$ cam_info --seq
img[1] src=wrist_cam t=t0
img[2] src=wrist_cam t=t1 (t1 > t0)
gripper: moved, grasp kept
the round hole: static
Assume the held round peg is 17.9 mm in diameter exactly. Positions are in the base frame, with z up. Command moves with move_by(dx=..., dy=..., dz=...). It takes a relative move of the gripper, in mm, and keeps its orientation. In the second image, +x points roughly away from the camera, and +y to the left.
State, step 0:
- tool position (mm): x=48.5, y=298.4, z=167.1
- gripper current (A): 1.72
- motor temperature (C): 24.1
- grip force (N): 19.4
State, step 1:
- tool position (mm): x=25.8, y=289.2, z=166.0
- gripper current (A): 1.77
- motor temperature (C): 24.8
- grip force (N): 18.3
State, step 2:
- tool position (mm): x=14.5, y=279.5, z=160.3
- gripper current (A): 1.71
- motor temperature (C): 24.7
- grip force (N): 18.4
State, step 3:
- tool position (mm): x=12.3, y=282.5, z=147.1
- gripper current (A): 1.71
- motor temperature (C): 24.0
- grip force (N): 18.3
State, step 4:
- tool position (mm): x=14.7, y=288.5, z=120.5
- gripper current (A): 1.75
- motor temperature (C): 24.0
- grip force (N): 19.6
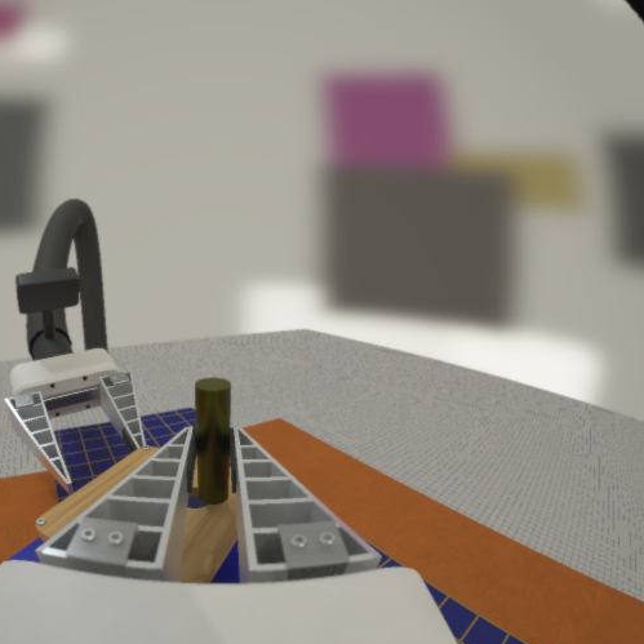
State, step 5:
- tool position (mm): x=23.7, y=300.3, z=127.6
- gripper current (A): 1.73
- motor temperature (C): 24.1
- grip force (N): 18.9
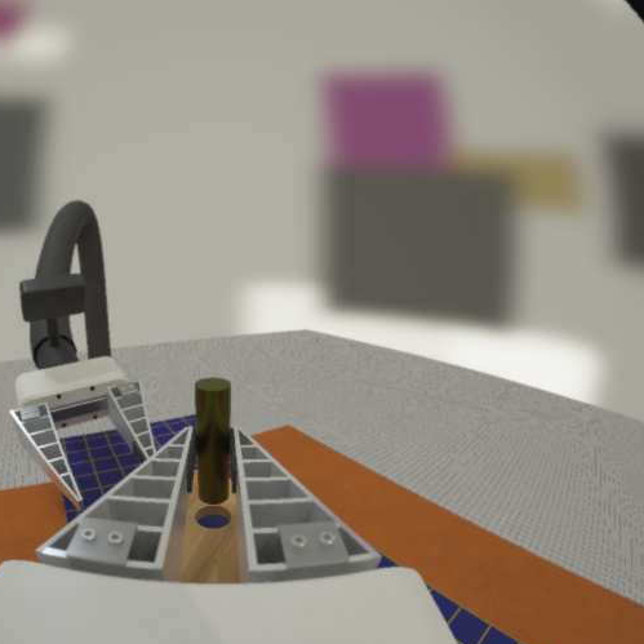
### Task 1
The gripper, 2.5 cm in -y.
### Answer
move_by(dx=0.0, dy=-25.0, dz=0.0)

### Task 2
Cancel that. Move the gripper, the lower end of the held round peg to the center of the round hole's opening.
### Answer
move_by(dx=-5.1, dy=-0.3, dz=-13.0)

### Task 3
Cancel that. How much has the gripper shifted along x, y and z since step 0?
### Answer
x=-24.8, y=1.9, z=-39.5

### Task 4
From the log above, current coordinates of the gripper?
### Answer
x=23.7, y=300.3, z=127.6
